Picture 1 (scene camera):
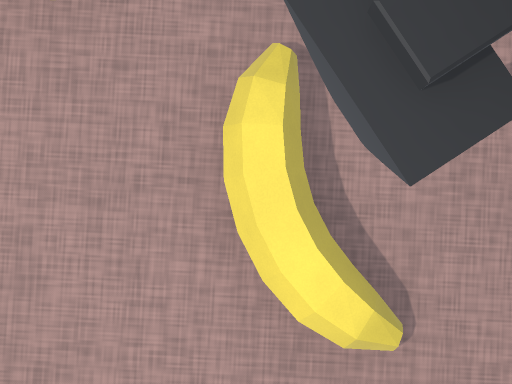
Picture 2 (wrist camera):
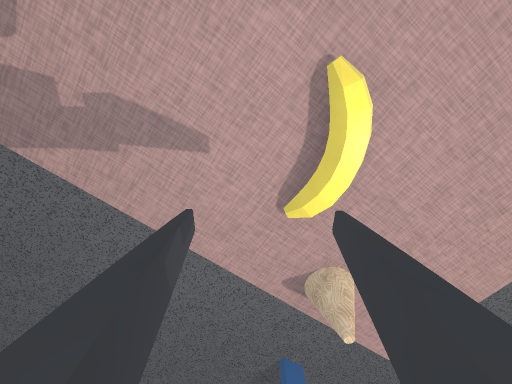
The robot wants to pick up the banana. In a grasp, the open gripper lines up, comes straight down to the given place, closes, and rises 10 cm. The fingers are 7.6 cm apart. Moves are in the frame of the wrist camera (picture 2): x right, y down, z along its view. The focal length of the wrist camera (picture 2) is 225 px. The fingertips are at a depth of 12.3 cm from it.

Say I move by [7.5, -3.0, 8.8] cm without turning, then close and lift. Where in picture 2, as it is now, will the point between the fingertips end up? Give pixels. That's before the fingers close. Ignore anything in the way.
[340, 176]

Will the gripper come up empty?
No

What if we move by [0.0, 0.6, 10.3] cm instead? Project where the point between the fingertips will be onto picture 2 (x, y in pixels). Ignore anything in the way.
[260, 213]

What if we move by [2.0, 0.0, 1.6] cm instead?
[294, 216]
